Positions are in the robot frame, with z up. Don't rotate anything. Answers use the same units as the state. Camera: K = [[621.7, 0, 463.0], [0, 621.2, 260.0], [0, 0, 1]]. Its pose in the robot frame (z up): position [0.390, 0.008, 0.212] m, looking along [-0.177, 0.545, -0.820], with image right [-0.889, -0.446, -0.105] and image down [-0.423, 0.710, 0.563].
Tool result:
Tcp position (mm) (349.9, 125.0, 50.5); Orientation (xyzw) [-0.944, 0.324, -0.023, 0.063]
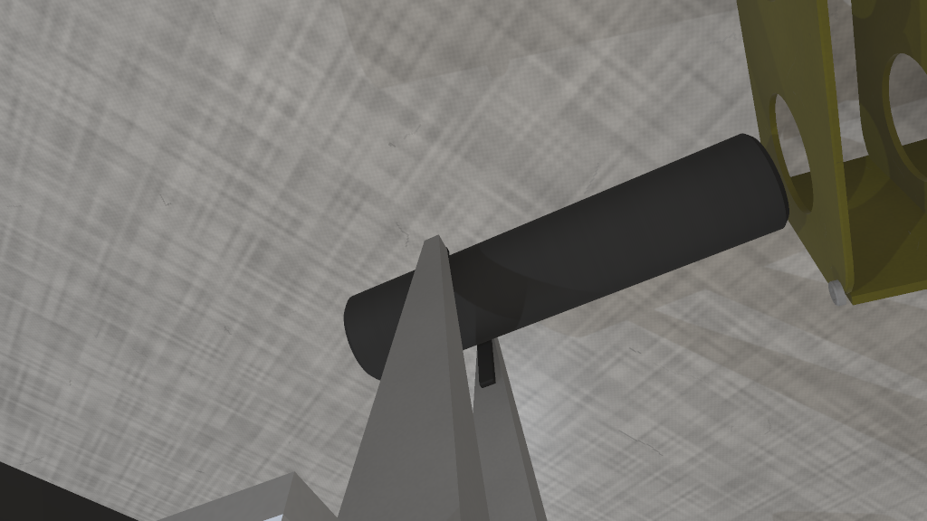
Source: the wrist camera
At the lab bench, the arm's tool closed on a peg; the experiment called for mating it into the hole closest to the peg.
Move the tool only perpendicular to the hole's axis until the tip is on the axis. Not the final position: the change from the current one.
(3.5, -3.0, -1.8)

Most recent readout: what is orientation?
[-0.944, 0.324, -0.023, 0.063]
